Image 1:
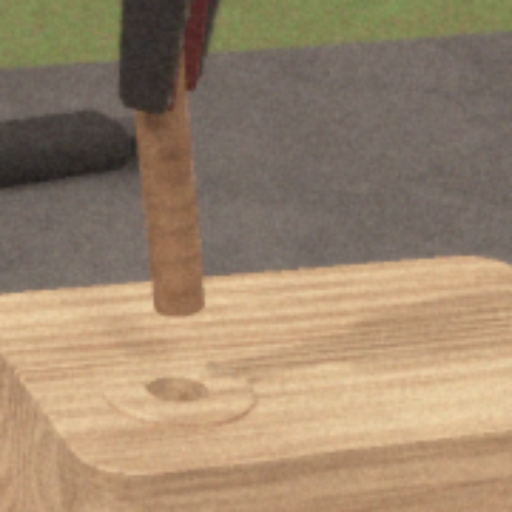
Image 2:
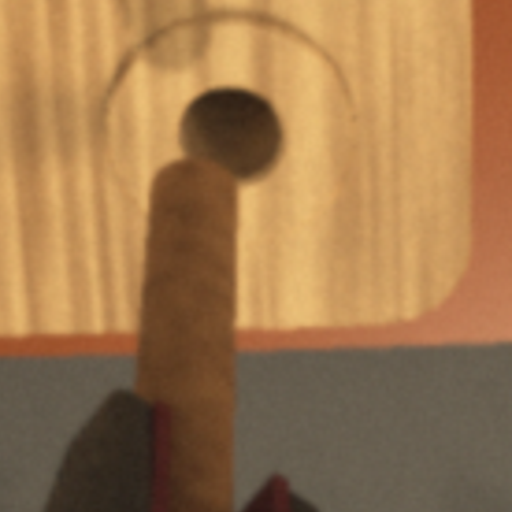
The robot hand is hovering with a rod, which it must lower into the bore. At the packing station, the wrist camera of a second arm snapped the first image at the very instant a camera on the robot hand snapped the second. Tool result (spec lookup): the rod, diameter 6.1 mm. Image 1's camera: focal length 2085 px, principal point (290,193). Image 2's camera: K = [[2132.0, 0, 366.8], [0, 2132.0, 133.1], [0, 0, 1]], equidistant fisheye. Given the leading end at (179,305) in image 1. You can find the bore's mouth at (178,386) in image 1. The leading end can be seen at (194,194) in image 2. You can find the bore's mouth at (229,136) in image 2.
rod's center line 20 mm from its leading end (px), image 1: (164,149)
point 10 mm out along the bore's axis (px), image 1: (185,309)
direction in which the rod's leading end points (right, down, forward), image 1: [0.06, 0.91, 0.41]
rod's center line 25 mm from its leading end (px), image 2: (181,447)
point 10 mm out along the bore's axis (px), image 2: (224,198)
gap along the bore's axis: 9.6 mm
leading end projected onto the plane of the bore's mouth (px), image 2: (200,135)
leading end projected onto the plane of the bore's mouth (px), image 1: (173,379)

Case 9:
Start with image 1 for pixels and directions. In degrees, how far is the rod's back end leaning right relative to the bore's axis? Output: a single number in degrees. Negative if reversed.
-9

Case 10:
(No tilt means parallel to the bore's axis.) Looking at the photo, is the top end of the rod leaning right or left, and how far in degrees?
Left, 9°

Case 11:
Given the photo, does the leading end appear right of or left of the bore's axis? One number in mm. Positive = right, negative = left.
-0.7

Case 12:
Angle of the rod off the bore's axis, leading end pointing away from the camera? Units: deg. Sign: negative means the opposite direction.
4

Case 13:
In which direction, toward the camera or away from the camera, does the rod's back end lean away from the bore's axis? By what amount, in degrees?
toward, 4°

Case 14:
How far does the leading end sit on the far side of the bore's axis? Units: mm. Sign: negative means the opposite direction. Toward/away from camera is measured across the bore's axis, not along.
1.9

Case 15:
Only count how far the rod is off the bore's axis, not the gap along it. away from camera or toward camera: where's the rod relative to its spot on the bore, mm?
away from camera, 1.9 mm

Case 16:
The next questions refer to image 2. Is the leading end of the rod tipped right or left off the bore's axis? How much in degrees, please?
left, 2°
